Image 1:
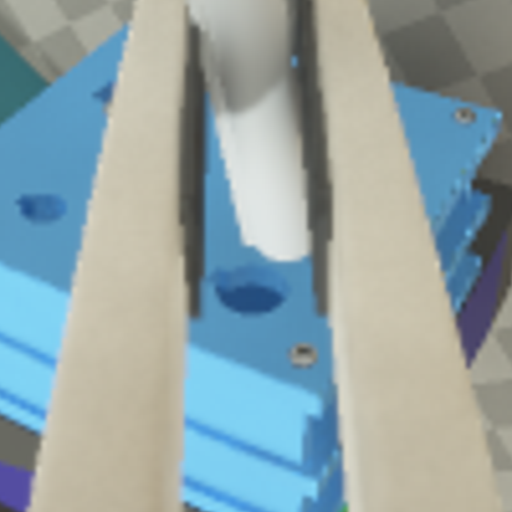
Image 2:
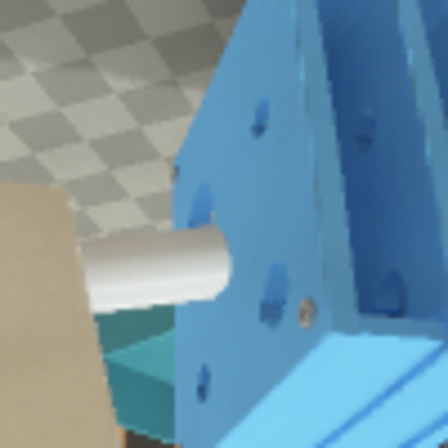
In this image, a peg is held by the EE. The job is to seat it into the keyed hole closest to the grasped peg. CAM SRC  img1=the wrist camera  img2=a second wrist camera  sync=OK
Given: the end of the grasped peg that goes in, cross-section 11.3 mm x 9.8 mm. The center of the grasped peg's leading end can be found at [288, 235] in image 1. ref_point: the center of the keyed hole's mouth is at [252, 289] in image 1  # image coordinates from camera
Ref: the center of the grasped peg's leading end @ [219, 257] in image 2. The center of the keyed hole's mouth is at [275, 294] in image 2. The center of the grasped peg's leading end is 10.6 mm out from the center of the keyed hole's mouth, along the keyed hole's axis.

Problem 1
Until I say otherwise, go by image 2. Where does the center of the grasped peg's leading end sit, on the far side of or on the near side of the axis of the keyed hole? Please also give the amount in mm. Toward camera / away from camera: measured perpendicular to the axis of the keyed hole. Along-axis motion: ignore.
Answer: 2.7 mm to the near side
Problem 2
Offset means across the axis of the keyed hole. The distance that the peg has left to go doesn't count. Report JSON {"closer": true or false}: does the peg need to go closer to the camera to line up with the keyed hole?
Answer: {"closer": false}
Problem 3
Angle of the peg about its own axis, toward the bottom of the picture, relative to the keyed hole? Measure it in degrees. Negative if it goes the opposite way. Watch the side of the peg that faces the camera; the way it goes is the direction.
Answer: -29
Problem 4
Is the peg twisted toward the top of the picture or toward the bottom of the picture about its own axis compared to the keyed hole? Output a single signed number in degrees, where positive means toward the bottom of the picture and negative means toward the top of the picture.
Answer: -29
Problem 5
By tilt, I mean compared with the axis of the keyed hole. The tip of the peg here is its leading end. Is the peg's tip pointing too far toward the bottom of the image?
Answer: No
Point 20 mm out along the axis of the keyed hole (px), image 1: [251, 187]
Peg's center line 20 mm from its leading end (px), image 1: [271, 144]
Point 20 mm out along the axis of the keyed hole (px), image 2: [151, 282]
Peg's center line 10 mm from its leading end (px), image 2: [156, 265]
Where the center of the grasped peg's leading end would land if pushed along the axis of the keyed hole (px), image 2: [284, 264]
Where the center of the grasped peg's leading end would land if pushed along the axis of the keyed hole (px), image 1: [288, 287]
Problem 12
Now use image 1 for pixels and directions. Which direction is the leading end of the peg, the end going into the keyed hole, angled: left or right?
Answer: right
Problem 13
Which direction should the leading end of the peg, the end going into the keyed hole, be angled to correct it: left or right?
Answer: left
